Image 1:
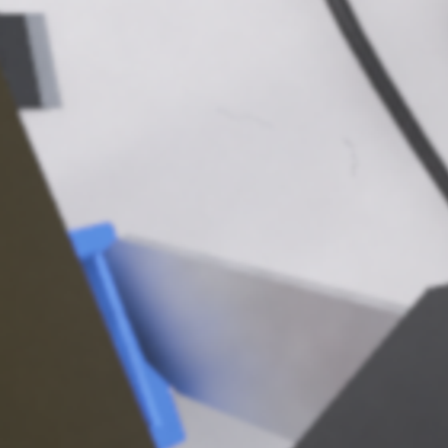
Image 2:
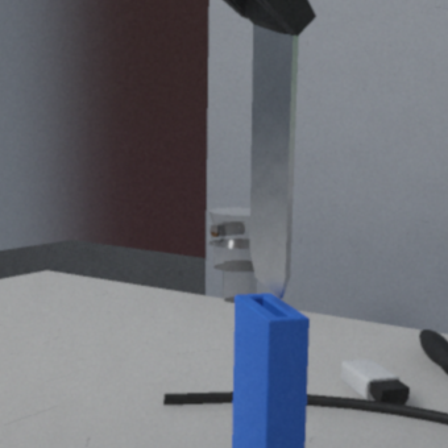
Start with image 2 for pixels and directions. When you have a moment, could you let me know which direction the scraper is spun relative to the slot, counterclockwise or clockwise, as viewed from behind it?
Counterclockwise
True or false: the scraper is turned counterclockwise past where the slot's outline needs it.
True
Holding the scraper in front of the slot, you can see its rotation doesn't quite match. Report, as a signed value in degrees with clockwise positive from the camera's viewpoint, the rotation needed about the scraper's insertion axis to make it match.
+8 degrees
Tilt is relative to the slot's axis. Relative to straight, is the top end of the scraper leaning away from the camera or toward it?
It leans 12 degrees toward the camera.
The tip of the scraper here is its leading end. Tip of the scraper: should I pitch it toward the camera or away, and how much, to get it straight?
Toward, 12°
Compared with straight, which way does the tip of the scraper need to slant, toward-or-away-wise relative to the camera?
Toward the camera
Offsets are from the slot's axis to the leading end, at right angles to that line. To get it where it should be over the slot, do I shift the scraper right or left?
right
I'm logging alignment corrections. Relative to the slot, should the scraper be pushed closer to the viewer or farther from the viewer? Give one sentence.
It should be pushed closer to the viewer.
